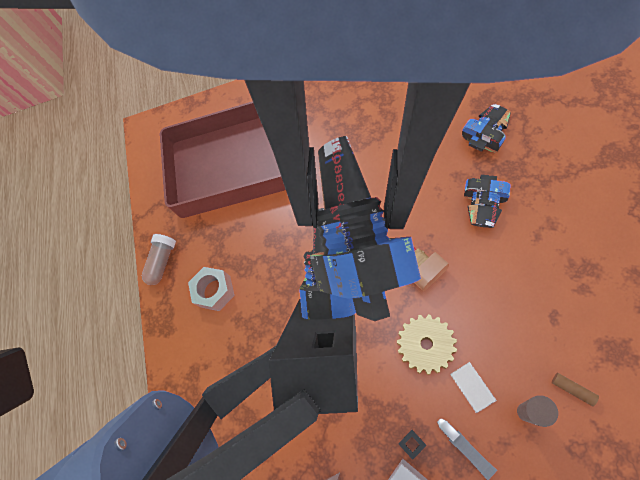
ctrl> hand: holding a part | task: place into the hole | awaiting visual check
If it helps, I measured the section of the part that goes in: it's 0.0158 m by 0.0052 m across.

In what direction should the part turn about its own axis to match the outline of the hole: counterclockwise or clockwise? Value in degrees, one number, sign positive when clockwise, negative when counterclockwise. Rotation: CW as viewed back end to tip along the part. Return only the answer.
20
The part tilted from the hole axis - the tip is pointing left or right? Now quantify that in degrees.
Right, 8 degrees
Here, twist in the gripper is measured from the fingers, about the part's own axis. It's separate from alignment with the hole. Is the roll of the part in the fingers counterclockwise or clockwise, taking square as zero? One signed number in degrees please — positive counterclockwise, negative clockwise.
20
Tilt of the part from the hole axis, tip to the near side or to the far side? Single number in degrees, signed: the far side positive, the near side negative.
-4
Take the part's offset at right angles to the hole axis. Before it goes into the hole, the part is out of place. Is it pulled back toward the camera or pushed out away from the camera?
Pulled back
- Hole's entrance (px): (324, 339)
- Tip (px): (372, 316)
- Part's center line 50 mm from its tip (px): (335, 158)
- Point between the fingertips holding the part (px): (350, 217)
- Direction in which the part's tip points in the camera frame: [0.23, 0.97, 0.03]
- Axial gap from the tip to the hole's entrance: 12 mm
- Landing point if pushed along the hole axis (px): (375, 352)
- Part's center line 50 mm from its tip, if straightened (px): (359, 153)
